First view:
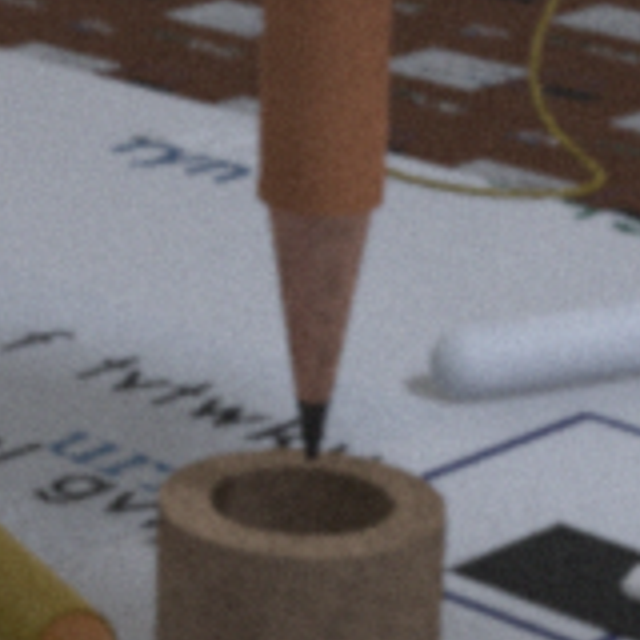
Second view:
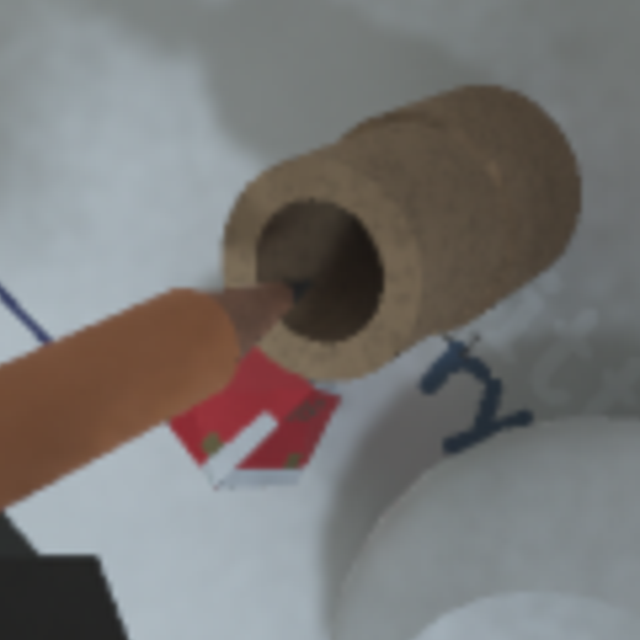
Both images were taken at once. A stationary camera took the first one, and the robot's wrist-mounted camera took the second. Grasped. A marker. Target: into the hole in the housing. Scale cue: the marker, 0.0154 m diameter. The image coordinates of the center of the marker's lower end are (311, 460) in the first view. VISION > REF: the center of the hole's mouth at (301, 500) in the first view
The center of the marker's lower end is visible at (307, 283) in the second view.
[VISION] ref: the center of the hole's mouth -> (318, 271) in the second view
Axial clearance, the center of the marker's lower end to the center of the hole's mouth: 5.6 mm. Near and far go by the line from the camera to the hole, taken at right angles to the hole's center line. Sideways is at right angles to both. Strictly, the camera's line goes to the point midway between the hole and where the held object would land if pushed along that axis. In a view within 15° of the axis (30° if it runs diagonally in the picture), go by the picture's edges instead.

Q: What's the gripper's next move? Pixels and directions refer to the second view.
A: It's lined up and straight, so slide it straight in.
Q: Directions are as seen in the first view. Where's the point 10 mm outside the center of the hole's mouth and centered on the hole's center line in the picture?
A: (304, 425)
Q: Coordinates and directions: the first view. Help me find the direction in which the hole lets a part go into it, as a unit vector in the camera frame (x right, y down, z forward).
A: [0.00, 0.97, 0.23]
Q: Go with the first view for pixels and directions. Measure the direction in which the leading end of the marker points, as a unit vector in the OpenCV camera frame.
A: [0.00, 0.97, 0.23]
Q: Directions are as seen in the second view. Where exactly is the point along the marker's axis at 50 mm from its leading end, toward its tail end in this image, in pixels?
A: (123, 375)
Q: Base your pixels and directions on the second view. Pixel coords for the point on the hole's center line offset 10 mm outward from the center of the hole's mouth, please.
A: (287, 286)
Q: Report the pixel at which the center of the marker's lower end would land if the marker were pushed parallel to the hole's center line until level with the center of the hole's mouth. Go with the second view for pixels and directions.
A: (324, 274)
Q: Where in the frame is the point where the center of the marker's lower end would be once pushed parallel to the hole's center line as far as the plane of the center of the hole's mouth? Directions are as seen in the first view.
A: (310, 502)
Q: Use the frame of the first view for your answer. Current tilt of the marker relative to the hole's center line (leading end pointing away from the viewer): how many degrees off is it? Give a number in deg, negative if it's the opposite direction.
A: 0.2
